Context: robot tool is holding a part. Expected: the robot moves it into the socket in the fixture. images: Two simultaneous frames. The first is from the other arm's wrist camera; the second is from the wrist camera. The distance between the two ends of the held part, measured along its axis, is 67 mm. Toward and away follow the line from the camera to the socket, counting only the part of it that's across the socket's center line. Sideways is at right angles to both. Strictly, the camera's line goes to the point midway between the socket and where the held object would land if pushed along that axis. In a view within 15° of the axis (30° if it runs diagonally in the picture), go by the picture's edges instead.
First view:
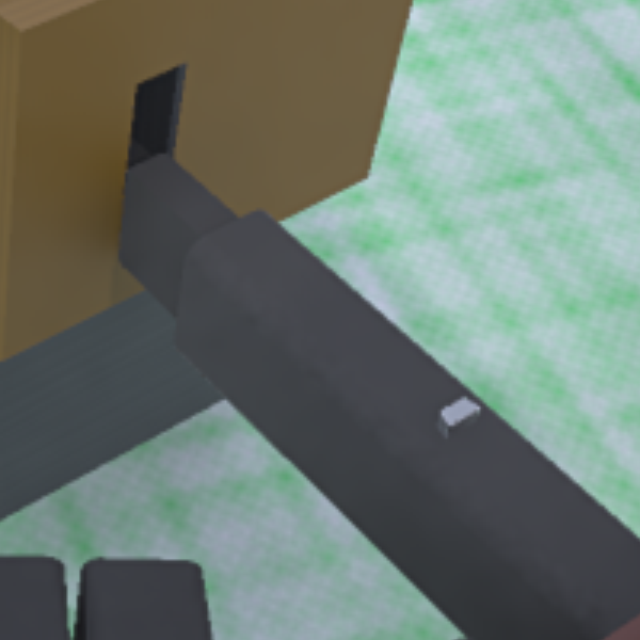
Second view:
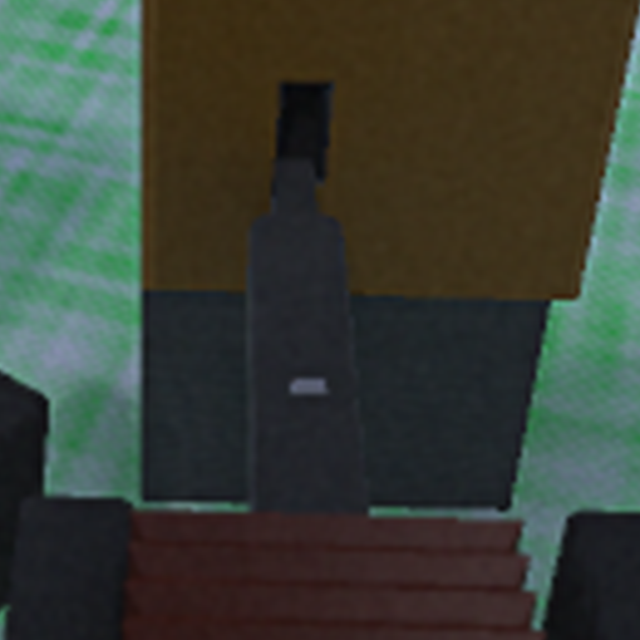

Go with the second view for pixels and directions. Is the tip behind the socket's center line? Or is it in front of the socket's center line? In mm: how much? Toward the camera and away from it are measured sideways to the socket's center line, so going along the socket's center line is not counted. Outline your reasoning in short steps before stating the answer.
The second view: tip at (290, 202), socket at (302, 134)
The first view: tip at (139, 206), socket at (154, 130)
Let g be the gap along the axis, d the offset away from the second view's camera, and s the offset to the right in the second view
s ≈ -1.6 mm
In the second view it looks 6.6 mm out along the axis: 0.59 g + 0.81 d + 0.01 s = 6.6
In the first view it looks 3.5 mm out along the axis: 0.84 g + 0.46 d + 0.29 s = 3.5
Solving: g = 0.4 mm, d = 7.9 mm
Answer: behind, 7.9 mm
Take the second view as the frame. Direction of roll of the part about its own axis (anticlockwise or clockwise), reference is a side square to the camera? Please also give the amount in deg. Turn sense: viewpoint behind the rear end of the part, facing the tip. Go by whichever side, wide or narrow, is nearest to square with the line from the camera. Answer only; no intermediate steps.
clockwise, 5°
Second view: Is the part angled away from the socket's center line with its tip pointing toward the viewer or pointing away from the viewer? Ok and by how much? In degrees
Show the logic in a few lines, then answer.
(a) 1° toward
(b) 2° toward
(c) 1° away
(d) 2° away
Tip at (290, 202)
50 mm back along its center line: (310, 619)
If it were straight, that would be at (309, 631)
The difference has a component of 11.6 px toward the viewer
At about 8.75 px/mm, that's 11.6 / 8.75 = 1.3 mm
Its rear end leans asin(1.3 / 50) = 1° that way, so its tip points away from the viewer
Answer: c
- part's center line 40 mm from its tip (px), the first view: (498, 541)
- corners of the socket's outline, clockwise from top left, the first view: (140, 86), (182, 67), (167, 170), (127, 189)
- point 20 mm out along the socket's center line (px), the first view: (323, 285)
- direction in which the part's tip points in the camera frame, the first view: [-0.54, -0.57, 0.63]
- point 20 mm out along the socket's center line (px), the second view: (310, 273)
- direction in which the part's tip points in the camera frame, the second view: [0.02, -0.57, 0.82]
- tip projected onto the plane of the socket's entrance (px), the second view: (289, 201)
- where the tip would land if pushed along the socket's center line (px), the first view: (137, 204)
